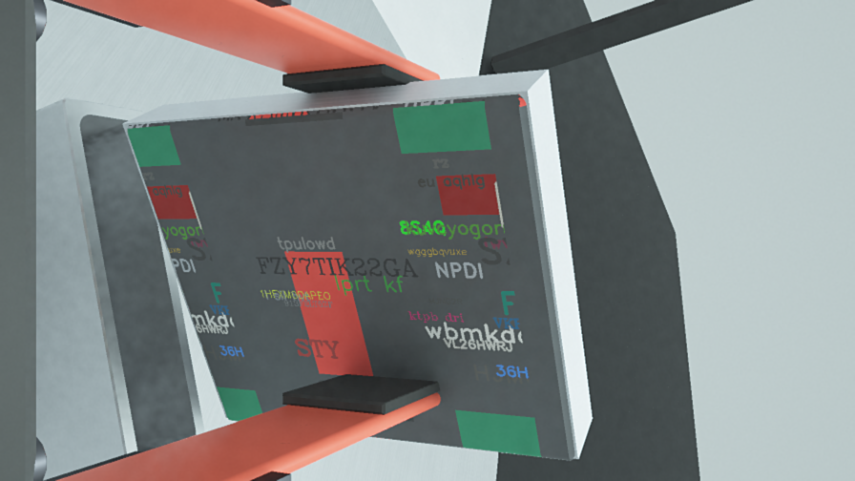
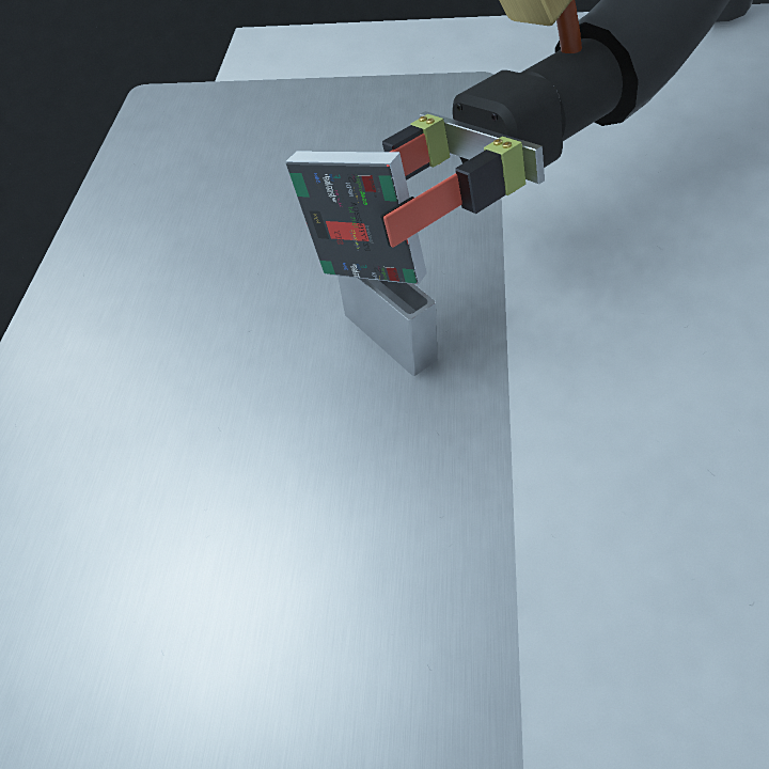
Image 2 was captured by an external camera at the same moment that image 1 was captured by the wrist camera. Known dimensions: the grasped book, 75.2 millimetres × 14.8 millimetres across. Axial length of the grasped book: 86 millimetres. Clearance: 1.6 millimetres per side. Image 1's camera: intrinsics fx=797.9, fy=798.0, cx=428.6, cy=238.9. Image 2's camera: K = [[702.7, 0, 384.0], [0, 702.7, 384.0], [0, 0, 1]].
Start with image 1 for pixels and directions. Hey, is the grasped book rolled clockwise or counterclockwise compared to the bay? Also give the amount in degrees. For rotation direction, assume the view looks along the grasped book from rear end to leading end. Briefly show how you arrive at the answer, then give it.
Across its leading end, its midline runs from (144, 116) to (241, 403)
Matched to the bay, that would run from (195, 109) to (198, 432)
So it's rolled about 25° counterclockwise
Answer: 25° counterclockwise
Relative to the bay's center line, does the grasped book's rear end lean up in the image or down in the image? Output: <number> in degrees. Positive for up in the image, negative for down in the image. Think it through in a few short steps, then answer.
Leading end at (196, 271)
50 mm back along its center line: (390, 275)
If it were straight, that would be at (383, 220)
The difference has a component of 54.7 px down in the image
At about 4.91 px/mm, that's 54.7 / 4.91 = 11.1 mm
Its rear end leans asin(11.1 / 50) = 13° that way, so its leading end points up in the image
Answer: -13
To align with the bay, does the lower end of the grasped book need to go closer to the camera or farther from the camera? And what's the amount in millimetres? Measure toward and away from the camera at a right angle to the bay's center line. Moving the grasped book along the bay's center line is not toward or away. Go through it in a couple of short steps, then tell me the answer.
Image 1: leading end at (196, 271), bay at (139, 284)
Image 2: leading end at (373, 273), bay at (383, 278)
Let g be the gap along the axis, d the offset away from image 1's camera, and s the offset downward in image 1
s ≈ 0.7 mm
In image 1 it looks 12.6 mm out along the axis: 0.71 g + 0.7 d = 12.6
In image 2 it looks 4.2 mm out along the axis: 0.71 g - 0.47 d + 0.52 s = 4.2
Solving: g = 10.4 mm, d = 7.5 mm
Answer: 7.5 mm closer
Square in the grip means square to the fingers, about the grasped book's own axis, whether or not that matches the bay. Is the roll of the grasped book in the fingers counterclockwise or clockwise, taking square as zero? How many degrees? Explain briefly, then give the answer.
Across its leading end, its midline runs from (144, 116) to (241, 403)
Square in the fingers, that would run from (196, 109) to (196, 433)
So it's rolled about 26° counterclockwise
Answer: 26° counterclockwise
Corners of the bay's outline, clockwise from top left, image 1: (77, 112), (138, 122), (199, 446), (140, 468)
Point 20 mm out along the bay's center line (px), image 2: (380, 257)
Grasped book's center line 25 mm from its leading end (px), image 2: (364, 242)
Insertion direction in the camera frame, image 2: [0.08, 0.59, 0.80]
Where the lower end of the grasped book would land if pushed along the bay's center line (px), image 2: (375, 284)
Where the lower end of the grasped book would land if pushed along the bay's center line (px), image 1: (163, 280)
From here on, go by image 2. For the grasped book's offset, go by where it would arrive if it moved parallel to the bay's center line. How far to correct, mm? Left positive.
-6.0 mm
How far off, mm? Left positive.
6.0 mm
